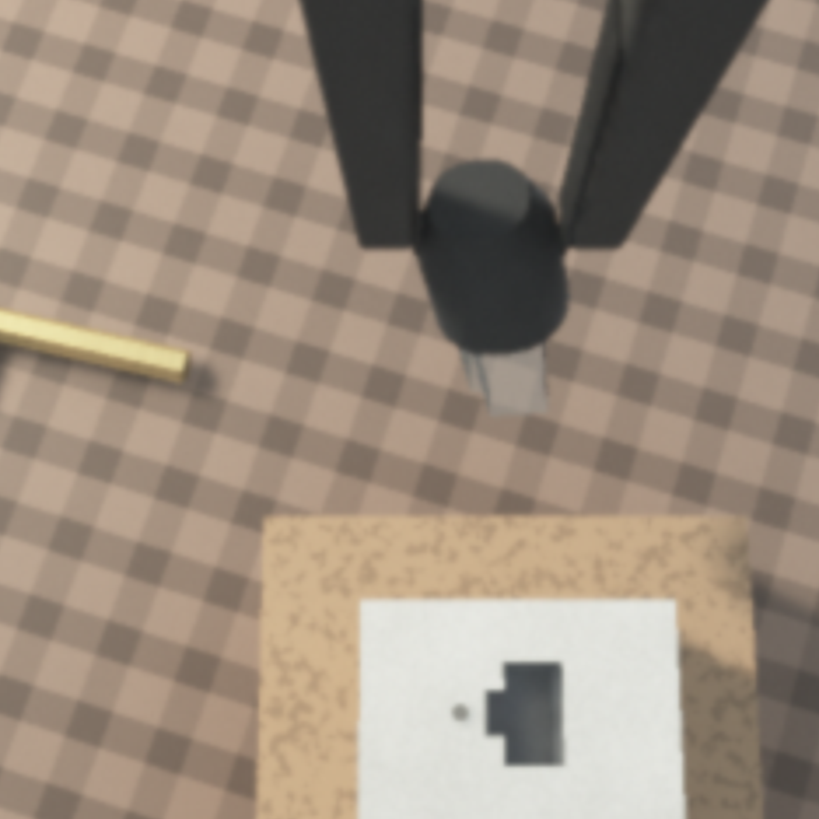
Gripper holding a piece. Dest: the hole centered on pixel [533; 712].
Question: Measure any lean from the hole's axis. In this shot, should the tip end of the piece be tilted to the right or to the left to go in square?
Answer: It should be tilted to the left.
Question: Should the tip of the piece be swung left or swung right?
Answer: It should be swung left.
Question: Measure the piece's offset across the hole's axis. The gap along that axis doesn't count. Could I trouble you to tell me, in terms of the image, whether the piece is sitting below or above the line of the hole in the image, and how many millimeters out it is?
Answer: Above, 38.8 mm
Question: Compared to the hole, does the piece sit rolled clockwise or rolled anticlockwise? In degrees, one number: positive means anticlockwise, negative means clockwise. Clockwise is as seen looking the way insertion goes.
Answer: 0.0
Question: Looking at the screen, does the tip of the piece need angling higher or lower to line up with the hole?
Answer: Higher
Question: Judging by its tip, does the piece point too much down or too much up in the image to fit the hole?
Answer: down
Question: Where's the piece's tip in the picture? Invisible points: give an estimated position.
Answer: (518, 371)
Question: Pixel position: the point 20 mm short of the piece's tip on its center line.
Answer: (496, 276)
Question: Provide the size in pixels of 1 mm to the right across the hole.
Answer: 8.7
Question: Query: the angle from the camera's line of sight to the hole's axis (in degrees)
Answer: 5.7
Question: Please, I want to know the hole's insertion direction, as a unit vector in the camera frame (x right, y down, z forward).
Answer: [0.00, 0.23, 0.97]
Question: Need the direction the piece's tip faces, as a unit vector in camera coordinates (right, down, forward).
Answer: [0.18, 0.45, 0.88]
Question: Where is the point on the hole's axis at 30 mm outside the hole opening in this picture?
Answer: (560, 695)
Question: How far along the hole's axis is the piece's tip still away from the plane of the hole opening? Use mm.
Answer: Can't tell exactly from nearly end-on: roughly 2 to 20 mm. A look from the side would settle it.
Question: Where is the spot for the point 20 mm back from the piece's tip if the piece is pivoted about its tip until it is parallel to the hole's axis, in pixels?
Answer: (532, 316)
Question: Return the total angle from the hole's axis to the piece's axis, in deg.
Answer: 17.3
